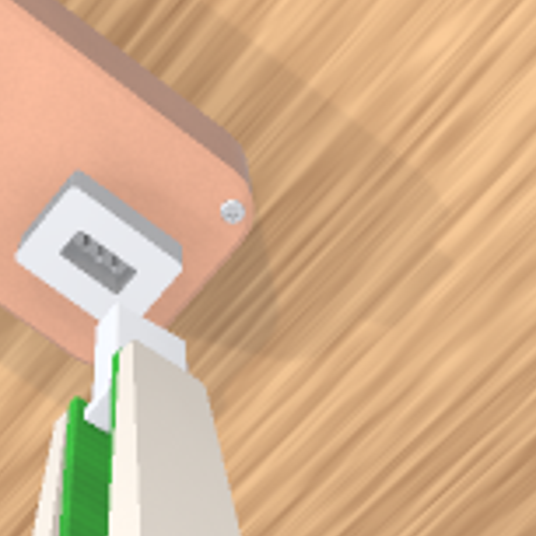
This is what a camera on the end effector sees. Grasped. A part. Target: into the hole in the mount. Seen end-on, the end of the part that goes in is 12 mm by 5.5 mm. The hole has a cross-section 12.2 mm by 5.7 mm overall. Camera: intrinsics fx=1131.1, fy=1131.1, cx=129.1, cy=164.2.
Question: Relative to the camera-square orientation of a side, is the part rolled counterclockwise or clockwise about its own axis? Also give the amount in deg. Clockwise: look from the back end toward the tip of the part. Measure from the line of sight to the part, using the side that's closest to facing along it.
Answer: Clockwise, 35 deg
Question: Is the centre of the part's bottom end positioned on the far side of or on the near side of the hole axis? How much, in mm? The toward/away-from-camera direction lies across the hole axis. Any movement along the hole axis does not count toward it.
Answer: Near side, 2.5 mm
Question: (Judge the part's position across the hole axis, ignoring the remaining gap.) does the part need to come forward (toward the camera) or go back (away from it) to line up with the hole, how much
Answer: back, 2.5 mm
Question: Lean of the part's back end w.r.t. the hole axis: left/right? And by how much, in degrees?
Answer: Hard to tell from this view: somewhere between 16 deg left and 12 deg right. I'd look again from closer, or from another side.
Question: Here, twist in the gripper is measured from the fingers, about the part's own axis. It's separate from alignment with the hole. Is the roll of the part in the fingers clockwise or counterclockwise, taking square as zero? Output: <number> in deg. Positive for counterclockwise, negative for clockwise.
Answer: 3
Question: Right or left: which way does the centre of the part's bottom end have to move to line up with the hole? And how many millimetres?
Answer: Left, 7.9 mm
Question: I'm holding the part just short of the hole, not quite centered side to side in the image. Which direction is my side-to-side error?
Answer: Rightward.
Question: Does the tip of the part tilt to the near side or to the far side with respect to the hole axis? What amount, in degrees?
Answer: Unclear from this view: somewhere between 22 deg to the near side and 6 deg to the far side. A closer look or another angle would help.
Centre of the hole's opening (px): x=98, y=262
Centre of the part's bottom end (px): x=140, y=334
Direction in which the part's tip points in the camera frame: [0.00, -0.44, 0.90]
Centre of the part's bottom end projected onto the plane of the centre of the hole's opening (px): x=147, y=255
